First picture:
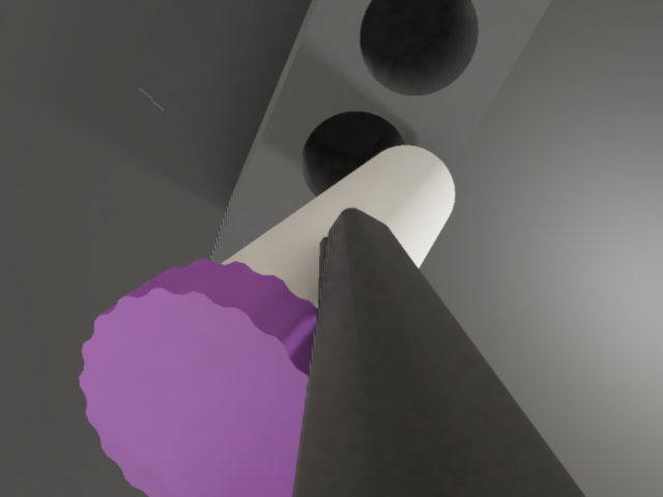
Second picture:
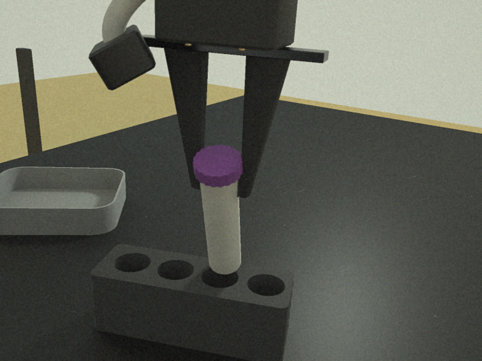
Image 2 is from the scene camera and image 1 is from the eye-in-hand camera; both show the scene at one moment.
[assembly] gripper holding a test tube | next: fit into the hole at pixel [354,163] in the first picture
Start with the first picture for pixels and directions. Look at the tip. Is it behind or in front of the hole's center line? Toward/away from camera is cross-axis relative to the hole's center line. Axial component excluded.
behind
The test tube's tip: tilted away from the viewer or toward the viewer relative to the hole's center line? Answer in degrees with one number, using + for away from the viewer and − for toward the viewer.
13
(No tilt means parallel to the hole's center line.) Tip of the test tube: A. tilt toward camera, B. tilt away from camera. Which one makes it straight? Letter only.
A
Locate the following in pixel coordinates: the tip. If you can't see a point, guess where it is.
x=407, y=192
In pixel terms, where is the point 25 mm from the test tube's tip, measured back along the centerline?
x=384, y=217
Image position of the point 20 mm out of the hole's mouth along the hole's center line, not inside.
x=357, y=192
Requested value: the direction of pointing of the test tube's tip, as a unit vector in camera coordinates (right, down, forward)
[0.33, -0.32, 0.89]
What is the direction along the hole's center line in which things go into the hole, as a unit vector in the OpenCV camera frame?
[-0.01, -0.49, 0.87]
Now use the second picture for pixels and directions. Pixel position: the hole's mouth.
x=220, y=276
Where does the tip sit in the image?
x=225, y=261
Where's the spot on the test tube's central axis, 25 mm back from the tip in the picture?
x=223, y=242
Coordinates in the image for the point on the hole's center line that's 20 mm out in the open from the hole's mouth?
x=221, y=255
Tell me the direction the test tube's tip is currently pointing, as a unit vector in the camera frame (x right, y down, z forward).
[0.02, 0.73, 0.68]
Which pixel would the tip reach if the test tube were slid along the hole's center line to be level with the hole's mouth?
x=224, y=266
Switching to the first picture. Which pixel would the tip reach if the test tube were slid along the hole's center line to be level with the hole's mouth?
x=405, y=185
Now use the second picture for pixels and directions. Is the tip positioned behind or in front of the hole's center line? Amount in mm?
15.7 mm behind
